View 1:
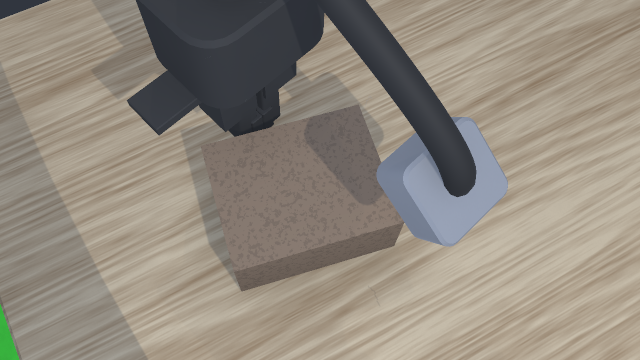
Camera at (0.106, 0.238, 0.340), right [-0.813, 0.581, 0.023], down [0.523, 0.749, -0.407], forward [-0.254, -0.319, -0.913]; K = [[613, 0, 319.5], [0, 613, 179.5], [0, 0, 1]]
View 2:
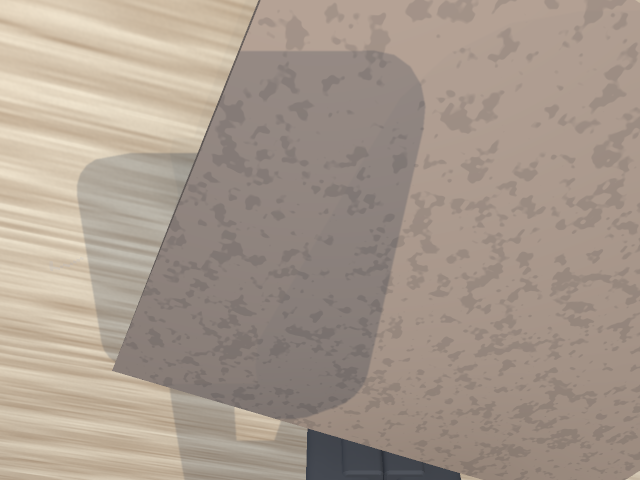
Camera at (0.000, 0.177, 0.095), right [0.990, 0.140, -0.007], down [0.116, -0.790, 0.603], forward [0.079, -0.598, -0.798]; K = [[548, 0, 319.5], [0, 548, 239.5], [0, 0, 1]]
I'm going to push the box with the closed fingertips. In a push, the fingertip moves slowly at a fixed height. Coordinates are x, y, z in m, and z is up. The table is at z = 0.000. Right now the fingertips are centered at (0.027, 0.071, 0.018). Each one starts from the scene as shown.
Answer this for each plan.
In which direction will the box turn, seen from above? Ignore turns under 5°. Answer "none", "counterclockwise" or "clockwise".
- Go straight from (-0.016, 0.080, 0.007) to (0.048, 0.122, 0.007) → counterclockwise
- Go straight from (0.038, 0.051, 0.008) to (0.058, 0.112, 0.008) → counterclockwise
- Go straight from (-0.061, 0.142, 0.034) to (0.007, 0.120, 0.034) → counterclockwise
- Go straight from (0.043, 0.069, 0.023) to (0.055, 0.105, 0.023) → counterclockwise
